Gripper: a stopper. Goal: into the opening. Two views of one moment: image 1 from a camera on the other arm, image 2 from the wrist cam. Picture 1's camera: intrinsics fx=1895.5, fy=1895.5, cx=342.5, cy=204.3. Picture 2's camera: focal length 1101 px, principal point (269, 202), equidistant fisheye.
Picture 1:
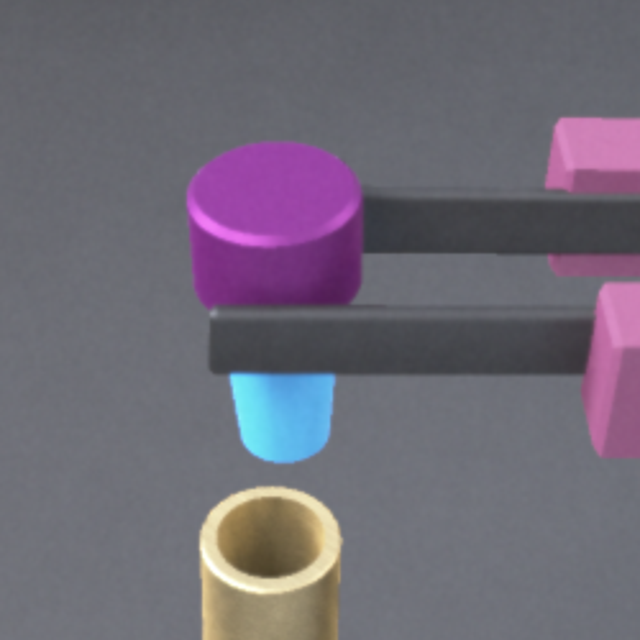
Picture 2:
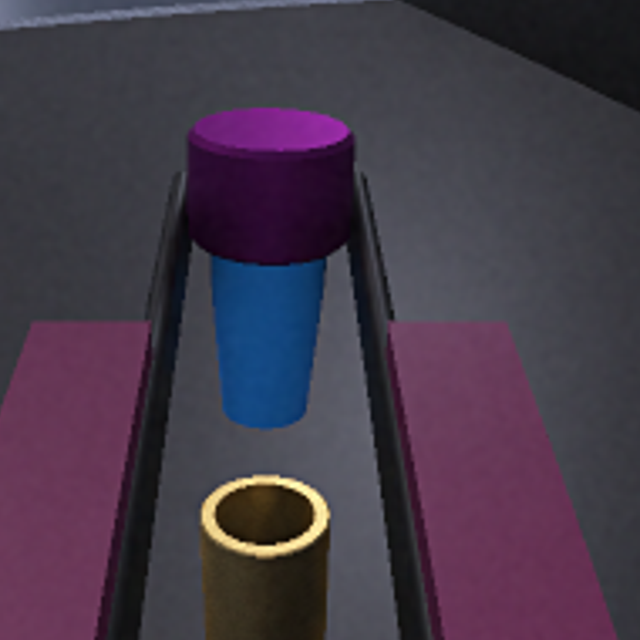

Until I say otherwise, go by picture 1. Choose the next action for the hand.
Tilt the stopper's rear end 2 degrees right, pivoting on its tip. Shift the stopper 2 mm left. Then push it straight in.
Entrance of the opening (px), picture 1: (270, 536)
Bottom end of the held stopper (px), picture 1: (285, 431)
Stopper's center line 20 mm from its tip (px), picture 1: (280, 330)
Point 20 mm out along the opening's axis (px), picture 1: (270, 447)
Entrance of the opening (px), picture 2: (264, 513)
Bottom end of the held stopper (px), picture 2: (264, 407)
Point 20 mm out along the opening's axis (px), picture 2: (264, 416)
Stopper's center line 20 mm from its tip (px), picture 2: (267, 292)
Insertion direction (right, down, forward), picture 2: [0.00, 0.93, 0.37]
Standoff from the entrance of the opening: 23 mm
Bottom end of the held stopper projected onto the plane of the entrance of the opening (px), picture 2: (264, 521)
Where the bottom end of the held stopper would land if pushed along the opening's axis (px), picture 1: (284, 536)
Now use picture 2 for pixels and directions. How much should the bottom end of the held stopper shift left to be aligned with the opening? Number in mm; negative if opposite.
0
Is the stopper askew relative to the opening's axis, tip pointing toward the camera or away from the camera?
Toward
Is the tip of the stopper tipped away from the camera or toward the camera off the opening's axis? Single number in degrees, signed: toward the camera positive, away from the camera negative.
2
